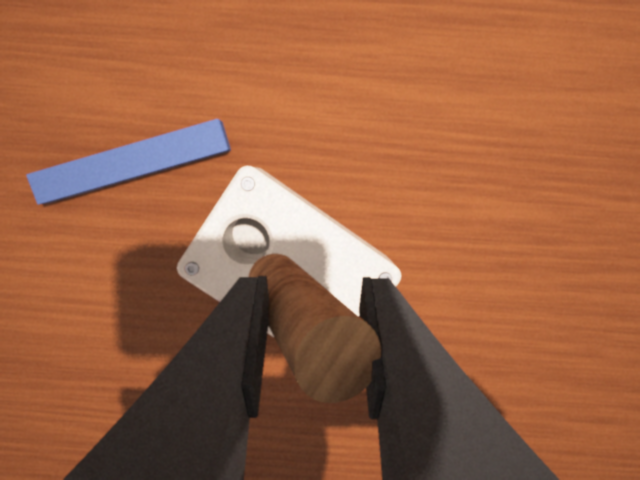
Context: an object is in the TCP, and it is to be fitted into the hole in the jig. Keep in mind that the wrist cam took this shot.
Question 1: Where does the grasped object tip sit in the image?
(274, 279)

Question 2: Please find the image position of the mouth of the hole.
(245, 241)

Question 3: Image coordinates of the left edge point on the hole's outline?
(221, 241)

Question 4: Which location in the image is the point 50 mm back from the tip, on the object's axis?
(329, 348)

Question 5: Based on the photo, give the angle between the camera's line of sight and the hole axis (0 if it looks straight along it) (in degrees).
14°

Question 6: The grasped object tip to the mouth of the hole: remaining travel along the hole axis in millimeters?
Hard to tell when looking along the axis: probably 14 to 30 mm. A side view would help.

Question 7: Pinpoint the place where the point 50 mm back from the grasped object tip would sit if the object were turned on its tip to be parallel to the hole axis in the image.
(245, 352)

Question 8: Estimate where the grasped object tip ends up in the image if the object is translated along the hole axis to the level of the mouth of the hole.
(281, 260)

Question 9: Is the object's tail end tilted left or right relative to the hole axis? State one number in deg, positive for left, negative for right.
-17

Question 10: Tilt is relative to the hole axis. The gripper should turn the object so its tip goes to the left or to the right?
So the tip goes to the right.

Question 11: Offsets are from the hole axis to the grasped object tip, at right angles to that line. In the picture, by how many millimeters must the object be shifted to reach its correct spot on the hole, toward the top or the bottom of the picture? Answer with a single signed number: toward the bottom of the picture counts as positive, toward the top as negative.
-6.8 mm
